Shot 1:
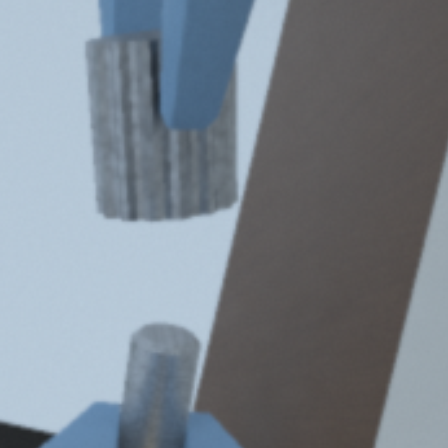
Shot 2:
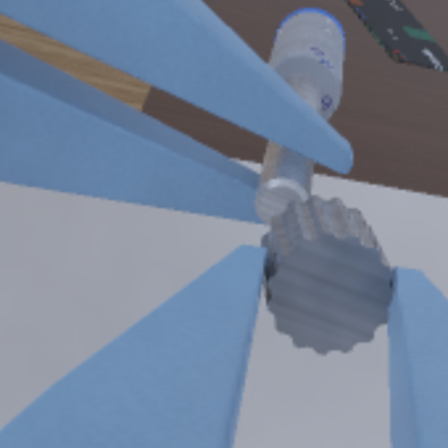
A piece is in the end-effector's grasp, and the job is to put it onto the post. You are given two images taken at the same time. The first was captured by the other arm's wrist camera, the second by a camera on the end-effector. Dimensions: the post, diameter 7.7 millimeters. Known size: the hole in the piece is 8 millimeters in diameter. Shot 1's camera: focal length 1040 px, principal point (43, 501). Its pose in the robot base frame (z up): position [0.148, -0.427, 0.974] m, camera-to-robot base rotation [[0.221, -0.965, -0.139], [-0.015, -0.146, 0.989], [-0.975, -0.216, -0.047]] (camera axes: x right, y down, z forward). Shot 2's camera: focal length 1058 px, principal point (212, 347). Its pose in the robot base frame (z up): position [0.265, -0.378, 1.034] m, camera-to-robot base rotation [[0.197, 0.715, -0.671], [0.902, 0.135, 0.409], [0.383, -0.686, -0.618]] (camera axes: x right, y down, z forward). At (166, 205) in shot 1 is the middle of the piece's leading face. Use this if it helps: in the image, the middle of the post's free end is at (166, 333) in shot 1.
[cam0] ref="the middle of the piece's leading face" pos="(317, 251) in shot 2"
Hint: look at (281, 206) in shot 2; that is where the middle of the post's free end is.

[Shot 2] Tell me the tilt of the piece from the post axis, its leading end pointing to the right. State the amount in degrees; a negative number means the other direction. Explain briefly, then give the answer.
Leading end at (317, 251)
10 mm back along its center line: (325, 275)
If it were straight, that would be at (314, 286)
The difference has a component of 9.3 px to the right
At about 8.25 px/mm, that's 9.3 / 8.25 = 1.1 mm
Its rear end leans asin(1.1 / 10) = 6° that way, so its leading end points to the left
Final answer: -6

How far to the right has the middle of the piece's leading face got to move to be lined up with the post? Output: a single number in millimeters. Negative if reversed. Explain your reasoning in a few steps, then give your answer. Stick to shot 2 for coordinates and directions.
Leading end at (317, 251), post at (281, 206)
Gap along the axis ≈ 12.5 mm
Pushed straight on, it lands at (320, 212)
Its miss has a component of 39.7 px to the right
Scale that way ≈ 7.15 px/mm
Offset = 39.7 / 7.15 = 5.6 mm
Final answer: -5.6

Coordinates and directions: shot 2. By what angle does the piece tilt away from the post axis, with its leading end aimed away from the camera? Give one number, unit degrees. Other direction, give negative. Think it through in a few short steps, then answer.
Leading end at (317, 251)
10 mm back along its center line: (325, 275)
If it were straight, that would be at (314, 286)
The difference has a component of 11.0 px nearer to the camera
At about 7.35 px/mm, that's 11.0 / 7.35 = 1.5 mm
Its rear end leans asin(1.5 / 10) = 9° that way, so its leading end points further from the camera
Final answer: +9

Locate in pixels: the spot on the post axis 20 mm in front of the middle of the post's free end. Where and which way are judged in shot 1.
(195, 146)

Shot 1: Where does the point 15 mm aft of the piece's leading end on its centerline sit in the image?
(160, 55)

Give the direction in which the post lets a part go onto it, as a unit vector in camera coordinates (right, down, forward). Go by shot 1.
[-0.08, 0.85, 0.52]

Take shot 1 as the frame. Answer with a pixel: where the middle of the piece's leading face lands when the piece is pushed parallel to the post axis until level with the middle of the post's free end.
(151, 314)

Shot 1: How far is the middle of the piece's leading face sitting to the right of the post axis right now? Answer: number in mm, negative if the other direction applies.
-2.0

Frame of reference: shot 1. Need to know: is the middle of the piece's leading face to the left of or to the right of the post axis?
Left
